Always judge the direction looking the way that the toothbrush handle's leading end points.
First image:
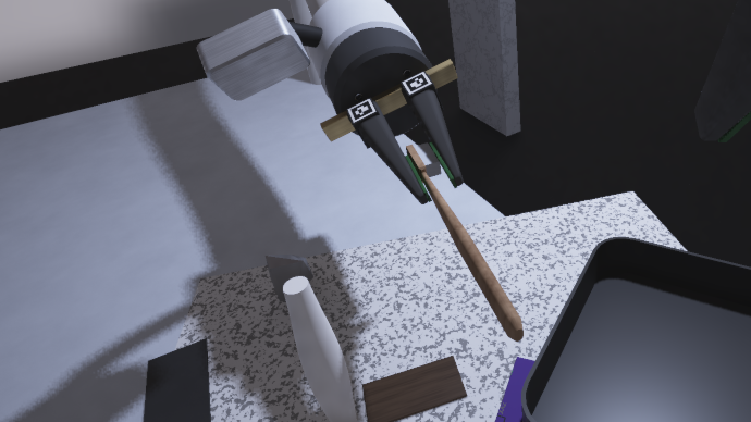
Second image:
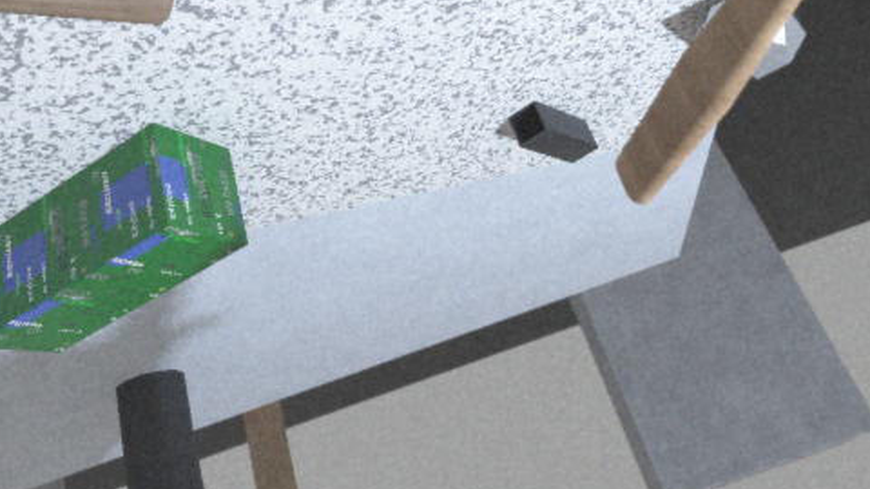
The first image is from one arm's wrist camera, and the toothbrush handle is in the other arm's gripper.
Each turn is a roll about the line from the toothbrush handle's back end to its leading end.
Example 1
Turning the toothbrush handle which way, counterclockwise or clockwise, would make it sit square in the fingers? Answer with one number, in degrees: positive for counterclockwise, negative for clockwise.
-16
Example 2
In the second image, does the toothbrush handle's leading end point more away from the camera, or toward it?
Away
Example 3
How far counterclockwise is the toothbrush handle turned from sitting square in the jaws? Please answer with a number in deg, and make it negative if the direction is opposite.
16
